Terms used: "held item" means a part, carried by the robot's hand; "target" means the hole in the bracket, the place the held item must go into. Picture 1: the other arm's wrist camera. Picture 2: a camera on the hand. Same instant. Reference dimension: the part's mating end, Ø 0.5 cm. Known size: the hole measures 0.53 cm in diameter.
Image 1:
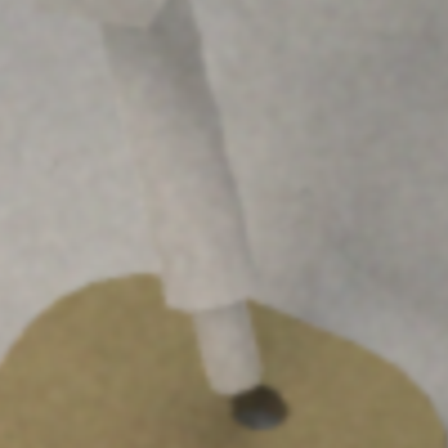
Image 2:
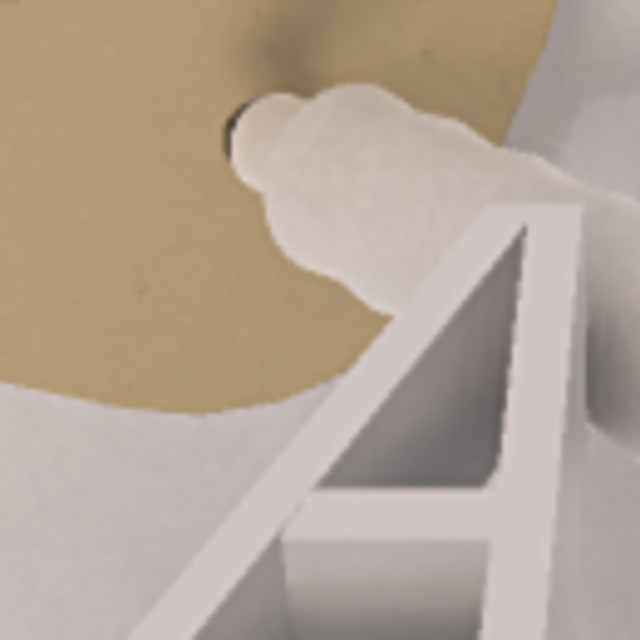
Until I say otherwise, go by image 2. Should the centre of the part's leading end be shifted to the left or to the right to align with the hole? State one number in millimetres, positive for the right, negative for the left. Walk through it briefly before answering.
Leading end at (268, 139), hole at (273, 139)
Gap along the axis ≈ 3.0 mm
Pushed straight in, it lands at (268, 105)
Its miss has a component of 4.6 px to the left
Scale that way ≈ 19.09 px/mm
Offset = 4.6 / 19.09 = 0.2 mm
Answer: 0.2

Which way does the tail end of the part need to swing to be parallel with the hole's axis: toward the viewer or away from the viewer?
away

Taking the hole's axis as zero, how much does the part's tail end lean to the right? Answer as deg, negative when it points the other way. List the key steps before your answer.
Leading end at (268, 139)
30 mm back along its center line: (548, 281)
If it were straight, that would be at (270, 556)
The difference has a component of 280.5 px to the right
At about 23.28 px/mm, that's 280.5 / 23.28 = 12.0 mm
Its tail end leans asin(12.0 / 30) = 24° that way, so its leading end points to the left
Answer: 24

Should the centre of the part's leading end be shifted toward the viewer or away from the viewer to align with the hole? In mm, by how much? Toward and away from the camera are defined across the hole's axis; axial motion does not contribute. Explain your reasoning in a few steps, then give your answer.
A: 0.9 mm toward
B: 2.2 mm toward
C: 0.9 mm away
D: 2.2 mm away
Image 2: leading end at (268, 139), hole at (273, 139)
Image 1: leading end at (237, 384), hole at (258, 406)
Let g be the gap along the axis, d the offset away from image 2's camera, and s the offset to the right in image 2
s ≈ -0.2 mm
In image 2 it looks 0.0 mm out along the axis: 0.57 g + 0.82 d = 0.0
In image 1 it looks -2.2 mm across the axis (right is positive): 1.0 d + 0.03 s = -2.2
Solving: g = 3.2 mm, d = -2.2 mm
Answer: D
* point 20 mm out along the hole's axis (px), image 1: (273, 257)
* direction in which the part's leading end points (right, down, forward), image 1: [0.24, 0.95, 0.20]
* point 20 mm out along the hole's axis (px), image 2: (275, 392)
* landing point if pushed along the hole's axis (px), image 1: (235, 405)
